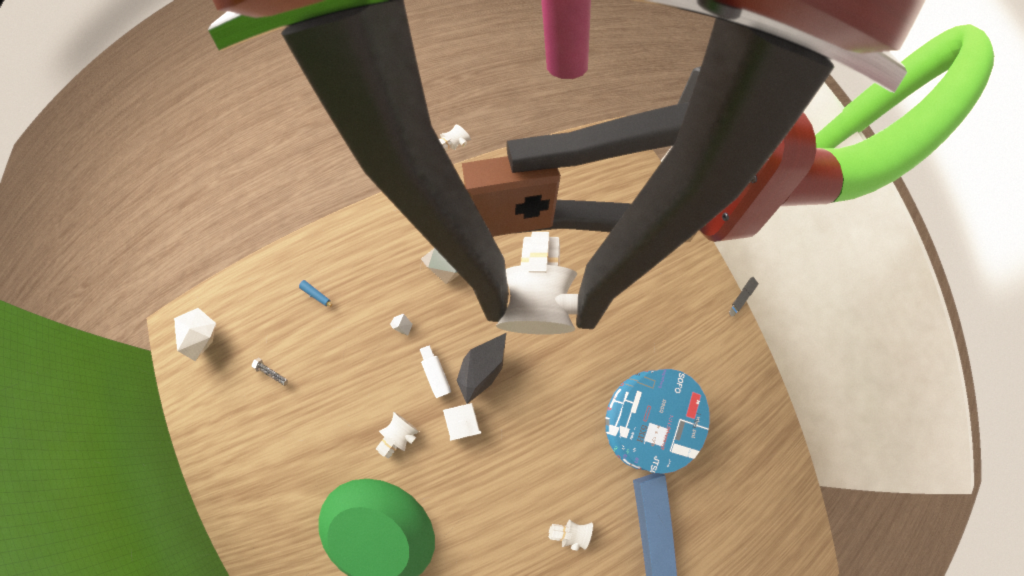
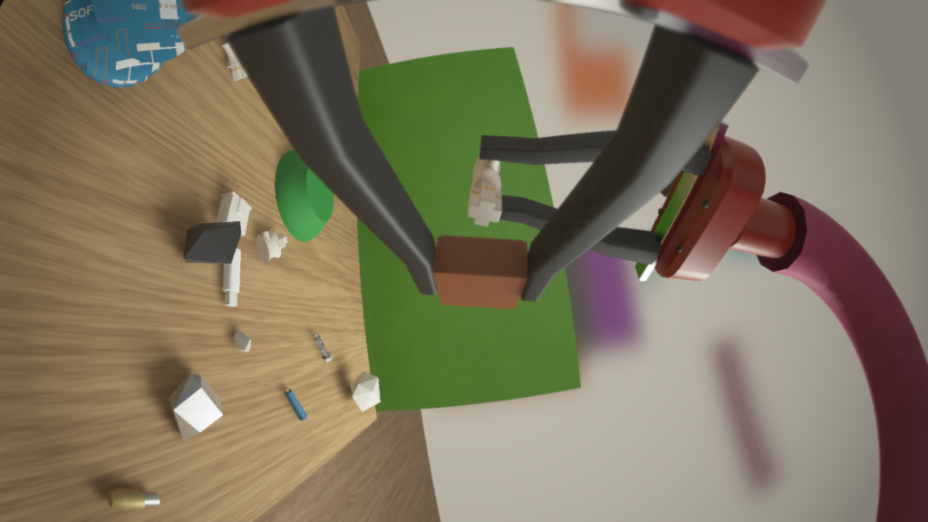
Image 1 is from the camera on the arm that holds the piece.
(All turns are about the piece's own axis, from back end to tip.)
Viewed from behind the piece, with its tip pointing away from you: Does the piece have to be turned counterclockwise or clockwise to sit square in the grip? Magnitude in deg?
clockwise, 7.6 degrees
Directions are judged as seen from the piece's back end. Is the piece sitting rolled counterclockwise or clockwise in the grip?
counterclockwise
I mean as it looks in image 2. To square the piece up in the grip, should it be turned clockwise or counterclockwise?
counterclockwise
